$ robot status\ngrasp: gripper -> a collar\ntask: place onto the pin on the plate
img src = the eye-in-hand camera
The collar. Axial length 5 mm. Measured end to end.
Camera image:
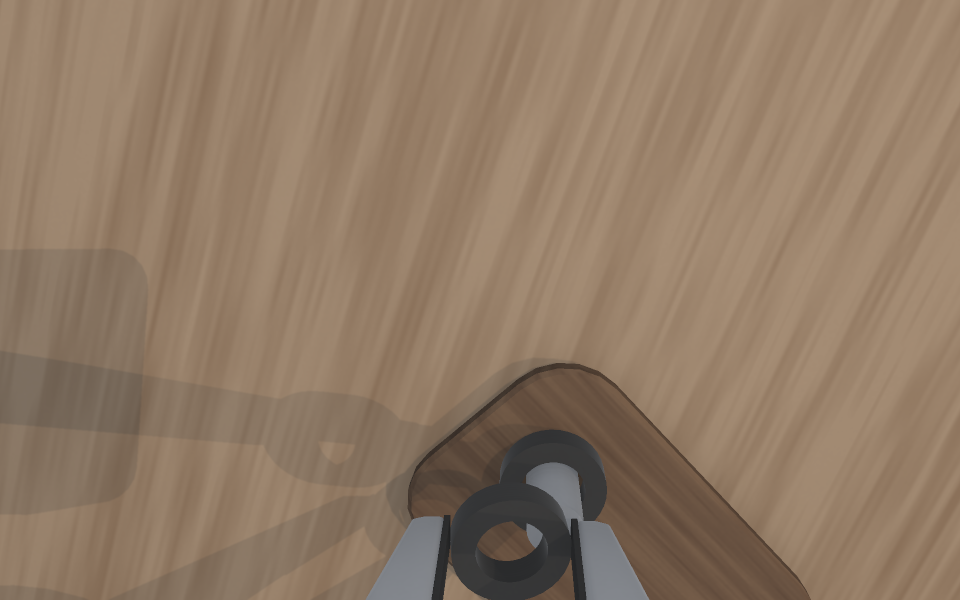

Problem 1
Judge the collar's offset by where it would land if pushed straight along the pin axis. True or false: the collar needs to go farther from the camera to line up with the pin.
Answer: True
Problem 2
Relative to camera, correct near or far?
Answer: Far
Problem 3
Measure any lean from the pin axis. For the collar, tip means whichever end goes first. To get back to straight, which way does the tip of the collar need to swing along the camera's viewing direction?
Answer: Away from the camera
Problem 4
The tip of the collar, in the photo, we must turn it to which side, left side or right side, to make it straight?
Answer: right
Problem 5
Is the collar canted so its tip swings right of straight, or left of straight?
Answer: Left
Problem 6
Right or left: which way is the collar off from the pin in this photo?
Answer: It's off to the left.
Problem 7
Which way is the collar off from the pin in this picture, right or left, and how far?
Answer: Left, 7.4 mm
